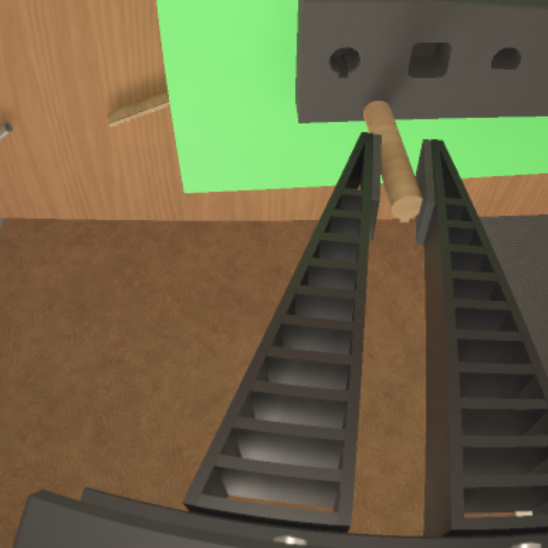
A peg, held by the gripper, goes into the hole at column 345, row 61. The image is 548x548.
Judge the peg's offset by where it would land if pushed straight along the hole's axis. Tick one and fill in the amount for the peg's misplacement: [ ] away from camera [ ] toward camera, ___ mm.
Away from camera, 20.6 mm
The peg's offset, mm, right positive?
4.4 mm
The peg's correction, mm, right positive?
-4.4 mm
